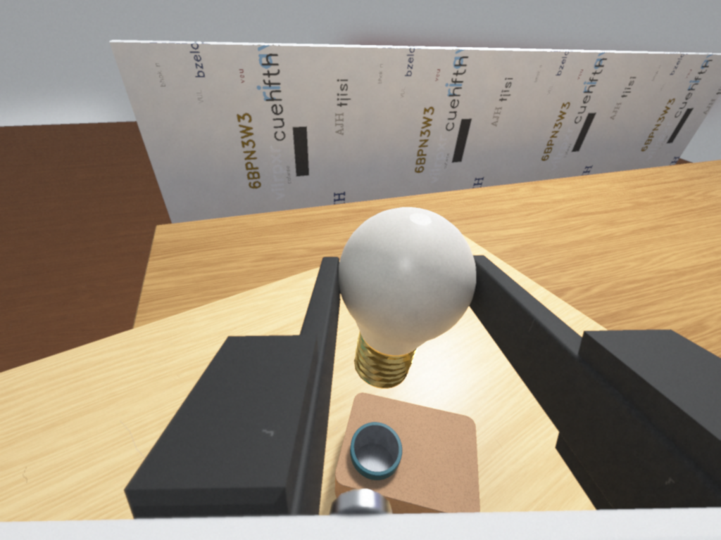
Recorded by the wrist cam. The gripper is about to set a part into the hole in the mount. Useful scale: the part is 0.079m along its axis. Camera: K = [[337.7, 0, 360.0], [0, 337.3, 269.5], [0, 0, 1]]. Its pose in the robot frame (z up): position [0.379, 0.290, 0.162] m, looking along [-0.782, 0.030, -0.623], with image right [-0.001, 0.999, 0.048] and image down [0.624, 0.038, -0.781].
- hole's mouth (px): (376, 447)
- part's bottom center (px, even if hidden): (381, 364)
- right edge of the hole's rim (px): (398, 451)
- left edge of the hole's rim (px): (354, 442)
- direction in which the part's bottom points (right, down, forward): [-0.11, 0.76, 0.65]
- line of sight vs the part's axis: 35°
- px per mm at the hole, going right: 1.7
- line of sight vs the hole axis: 24°
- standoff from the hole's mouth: 81.3 mm
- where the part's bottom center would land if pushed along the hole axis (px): (369, 445)
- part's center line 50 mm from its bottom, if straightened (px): (393, 283)

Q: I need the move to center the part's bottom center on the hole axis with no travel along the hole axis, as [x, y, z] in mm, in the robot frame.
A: [1.0, 4.0, 0.0]

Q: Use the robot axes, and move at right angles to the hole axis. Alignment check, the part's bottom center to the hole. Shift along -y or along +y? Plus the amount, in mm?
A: +y, 4.0 mm

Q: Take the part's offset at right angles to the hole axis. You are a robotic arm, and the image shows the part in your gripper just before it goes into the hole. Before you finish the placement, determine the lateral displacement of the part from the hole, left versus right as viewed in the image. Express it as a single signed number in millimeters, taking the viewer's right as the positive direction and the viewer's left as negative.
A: -4.2 mm

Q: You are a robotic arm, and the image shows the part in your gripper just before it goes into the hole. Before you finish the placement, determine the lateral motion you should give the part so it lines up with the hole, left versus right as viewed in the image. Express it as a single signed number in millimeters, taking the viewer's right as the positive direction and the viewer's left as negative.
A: +4.2 mm

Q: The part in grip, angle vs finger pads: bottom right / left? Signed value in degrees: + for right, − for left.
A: -7

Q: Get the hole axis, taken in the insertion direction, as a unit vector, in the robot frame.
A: [0.00, 0.00, -1.00]

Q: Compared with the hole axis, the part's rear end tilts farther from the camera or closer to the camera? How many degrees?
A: closer, 1°

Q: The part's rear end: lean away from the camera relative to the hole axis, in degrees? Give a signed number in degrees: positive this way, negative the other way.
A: -1

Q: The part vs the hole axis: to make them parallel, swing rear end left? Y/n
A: yes

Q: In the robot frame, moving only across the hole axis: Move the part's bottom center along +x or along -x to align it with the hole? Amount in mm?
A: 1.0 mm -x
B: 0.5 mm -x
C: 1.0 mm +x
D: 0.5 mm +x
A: C
